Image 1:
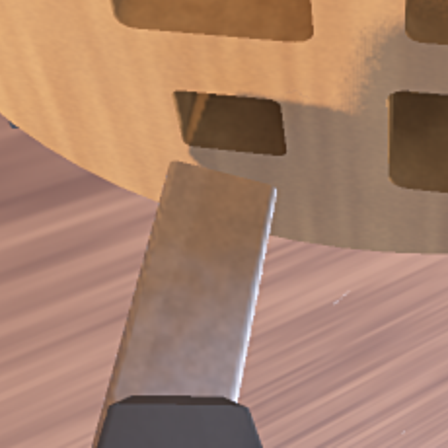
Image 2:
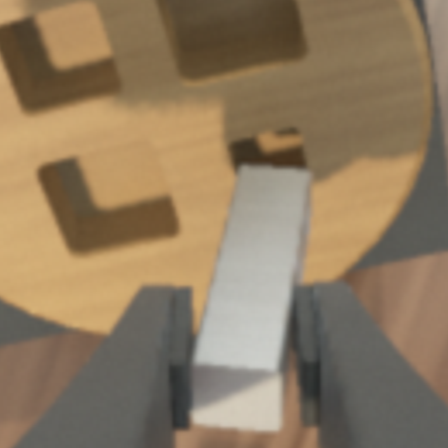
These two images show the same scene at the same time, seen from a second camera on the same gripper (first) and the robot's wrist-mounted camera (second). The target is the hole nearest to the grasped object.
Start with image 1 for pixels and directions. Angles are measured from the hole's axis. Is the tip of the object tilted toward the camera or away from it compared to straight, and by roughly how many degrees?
Away from the camera, 12°
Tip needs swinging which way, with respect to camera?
Toward the camera.
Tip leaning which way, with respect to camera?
Away from the camera.
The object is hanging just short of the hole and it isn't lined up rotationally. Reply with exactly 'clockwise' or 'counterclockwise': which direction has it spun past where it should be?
clockwise
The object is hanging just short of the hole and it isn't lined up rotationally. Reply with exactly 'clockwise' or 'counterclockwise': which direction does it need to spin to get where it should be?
counterclockwise
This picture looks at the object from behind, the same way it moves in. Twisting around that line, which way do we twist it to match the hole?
Counterclockwise.
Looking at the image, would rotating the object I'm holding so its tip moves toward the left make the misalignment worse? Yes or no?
No
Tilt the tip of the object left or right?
Left
